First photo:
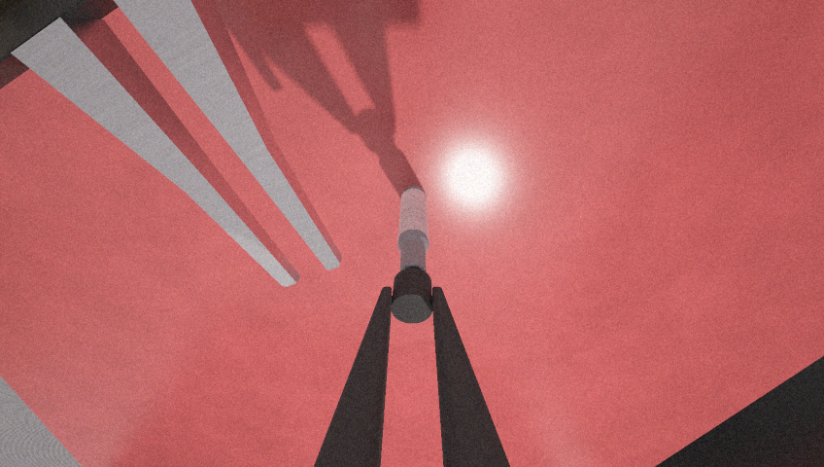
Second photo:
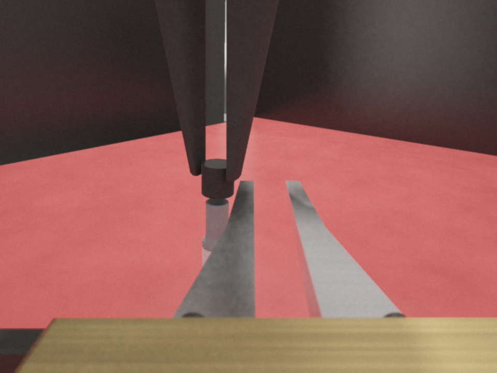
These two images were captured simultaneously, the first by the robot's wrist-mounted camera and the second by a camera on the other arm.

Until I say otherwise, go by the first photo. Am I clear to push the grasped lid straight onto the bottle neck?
Yes. It's lined up and straight, so guide it straight on.
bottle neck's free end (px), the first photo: [413, 274]
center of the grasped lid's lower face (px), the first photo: [412, 282]
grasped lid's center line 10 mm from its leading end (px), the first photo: [412, 298]
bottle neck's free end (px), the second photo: [217, 201]
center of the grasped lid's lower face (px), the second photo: [217, 193]
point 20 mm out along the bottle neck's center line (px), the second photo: [217, 163]
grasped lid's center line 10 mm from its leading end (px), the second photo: [218, 174]
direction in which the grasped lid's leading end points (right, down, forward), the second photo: [-0.05, 0.93, 0.36]
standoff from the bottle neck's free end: 4.5 mm
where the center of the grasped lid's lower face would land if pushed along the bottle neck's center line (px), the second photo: [217, 201]
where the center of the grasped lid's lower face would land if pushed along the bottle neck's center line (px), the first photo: [412, 275]
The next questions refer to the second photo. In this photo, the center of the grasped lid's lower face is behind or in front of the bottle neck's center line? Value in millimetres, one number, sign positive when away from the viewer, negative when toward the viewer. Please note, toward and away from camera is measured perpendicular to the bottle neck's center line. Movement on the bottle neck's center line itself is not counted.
0.1
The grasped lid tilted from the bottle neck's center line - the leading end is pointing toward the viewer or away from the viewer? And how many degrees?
1° away
